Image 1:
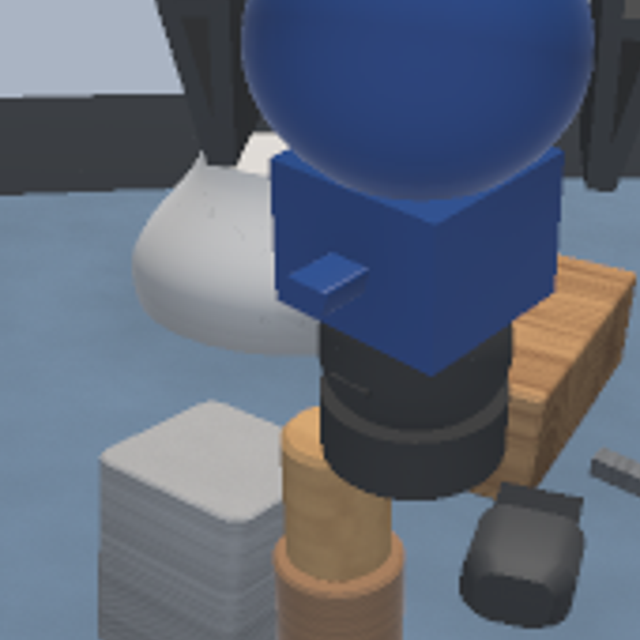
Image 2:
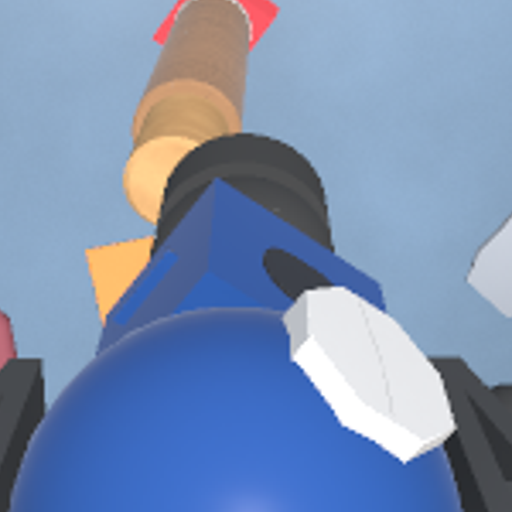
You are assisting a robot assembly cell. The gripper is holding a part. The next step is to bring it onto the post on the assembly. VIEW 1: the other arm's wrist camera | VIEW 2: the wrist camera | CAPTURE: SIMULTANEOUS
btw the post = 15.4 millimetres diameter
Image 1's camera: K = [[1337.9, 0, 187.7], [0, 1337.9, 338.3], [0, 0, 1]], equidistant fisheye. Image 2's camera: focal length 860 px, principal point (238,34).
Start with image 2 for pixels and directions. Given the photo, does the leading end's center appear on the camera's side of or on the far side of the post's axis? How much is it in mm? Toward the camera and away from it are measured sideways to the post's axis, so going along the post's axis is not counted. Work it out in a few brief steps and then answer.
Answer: Image 2: leading end at (244,207), post at (172,186)
Image 1: leading end at (413,442), post at (335,430)
Let g be the gap along the axis, d the offset away from image 2's camera, and s the offset to the right in image 2
s ≈ 11.2 mm
In image 2 it looks 0.5 mm out along the axis: 0.44 g + 0.89 d - 0.09 s = 0.5
In image 1 it looks -1.9 mm out along the axis: 0.83 g - 0.54 d - 0.16 s = -1.9
Solving: g = 0.7 mm, d = 1.3 mm
So: 1.3 mm to the far side
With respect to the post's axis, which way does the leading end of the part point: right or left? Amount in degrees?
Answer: 1 deg left
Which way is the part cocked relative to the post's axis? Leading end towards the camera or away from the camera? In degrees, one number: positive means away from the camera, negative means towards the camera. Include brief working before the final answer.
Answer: If it were straight, the part would be seen about 27° from end-on
It's seen about 30° from end-on
Its back end leans 30 - 27 = 3° away from the camera, so its leading end points towards the camera
So: -3
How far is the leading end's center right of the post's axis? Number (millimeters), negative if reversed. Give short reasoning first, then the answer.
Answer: Leading end at (244,207), post at (172,186)
Gap along the axis ≈ 0.7 mm
Pushed straight on, it lands at (244,205)
Its miss has a component of 73.6 px right
Scale that way ≈ 6.59 px/mm
Offset = 73.6 / 6.59 = 11.2 mm
So: 11.2
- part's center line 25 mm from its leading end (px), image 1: (416,281)
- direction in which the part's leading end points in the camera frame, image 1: [0.08, 0.83, 0.55]
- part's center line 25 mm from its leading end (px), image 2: (241,309)
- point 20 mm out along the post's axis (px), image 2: (155,253)
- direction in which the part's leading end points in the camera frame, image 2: [0.02, -0.31, 0.95]
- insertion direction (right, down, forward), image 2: [0.04, -0.27, 0.96]
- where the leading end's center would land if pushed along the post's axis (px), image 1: (413,447)
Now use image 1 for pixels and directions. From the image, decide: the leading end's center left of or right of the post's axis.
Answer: right
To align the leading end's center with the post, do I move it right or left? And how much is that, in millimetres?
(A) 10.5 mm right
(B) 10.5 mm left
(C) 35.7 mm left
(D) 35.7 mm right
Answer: B
